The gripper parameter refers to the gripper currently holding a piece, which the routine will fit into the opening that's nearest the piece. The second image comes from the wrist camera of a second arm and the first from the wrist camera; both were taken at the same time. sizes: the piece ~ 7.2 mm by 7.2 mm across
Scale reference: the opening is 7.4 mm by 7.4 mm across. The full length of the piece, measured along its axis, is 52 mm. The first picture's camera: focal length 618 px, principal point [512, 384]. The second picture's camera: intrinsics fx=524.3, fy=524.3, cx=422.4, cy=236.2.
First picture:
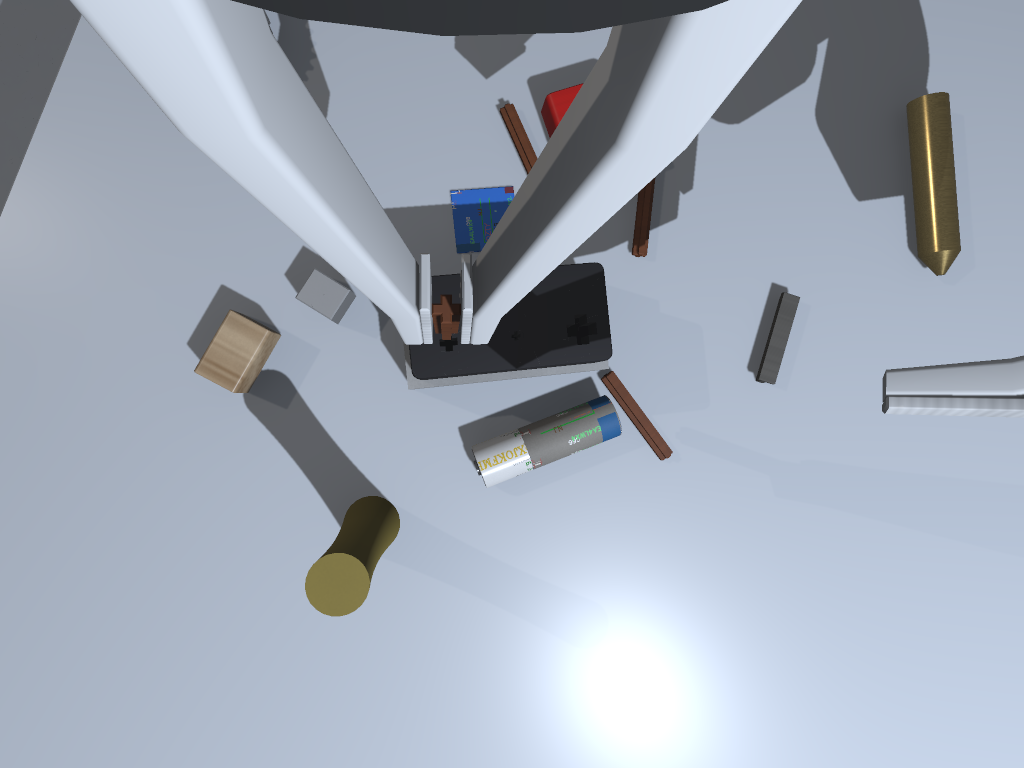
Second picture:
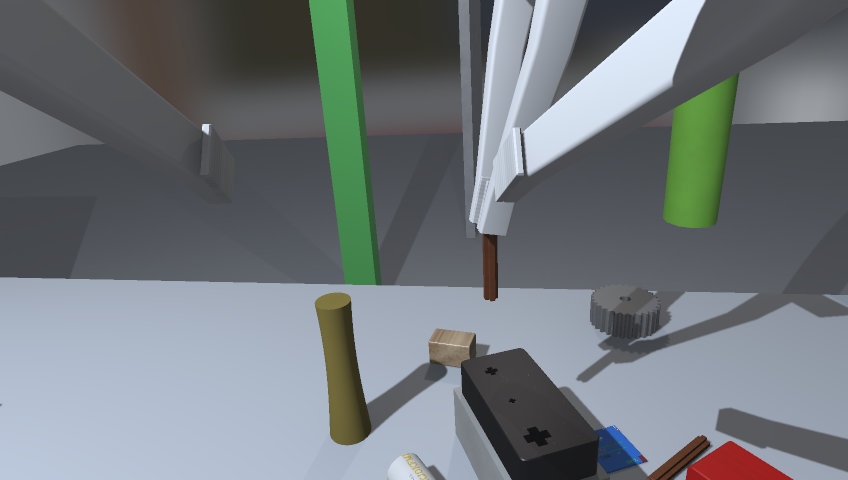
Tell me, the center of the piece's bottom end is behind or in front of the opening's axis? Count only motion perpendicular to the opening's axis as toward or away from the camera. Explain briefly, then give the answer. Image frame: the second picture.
Lower end at [490, 298], opening at [491, 371]
Gap along the axis ≈ 45.8 mm
Pushed straight in, it lands at [492, 370]
Its miss has a component of 1.0 px away from the viewer
Scale that way ≈ 1.06 px/mm
Offset = 1.0 / 1.06 = 0.9 mm
Answer: behind

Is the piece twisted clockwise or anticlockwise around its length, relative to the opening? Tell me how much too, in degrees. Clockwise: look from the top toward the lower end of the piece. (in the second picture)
clockwise, 5°

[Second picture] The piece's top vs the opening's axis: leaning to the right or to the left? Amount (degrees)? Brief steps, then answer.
Lower end at [490, 298]
30 mm back along its center line: [490, 247]
If it were straight, that would be at [490, 247]
The difference has a component of 0.0 px to the left
At about 1.95 px/mm, that's 0.0 / 1.95 = 0.0 mm
Its top leans asin(0.0 / 30) = 0° that way
Answer: 0°
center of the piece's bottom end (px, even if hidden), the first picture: [446, 329]
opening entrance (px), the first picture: [448, 342]
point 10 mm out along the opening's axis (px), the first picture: [448, 340]
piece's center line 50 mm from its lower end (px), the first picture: [446, 309]
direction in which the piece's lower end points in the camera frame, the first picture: [-0.10, 0.01, 0.99]
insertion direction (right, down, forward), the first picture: [-0.10, 0.01, 0.99]
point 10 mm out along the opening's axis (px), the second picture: [491, 356]
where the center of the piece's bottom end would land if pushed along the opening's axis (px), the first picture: [446, 340]

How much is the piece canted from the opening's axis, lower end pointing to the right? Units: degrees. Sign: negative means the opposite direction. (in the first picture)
0
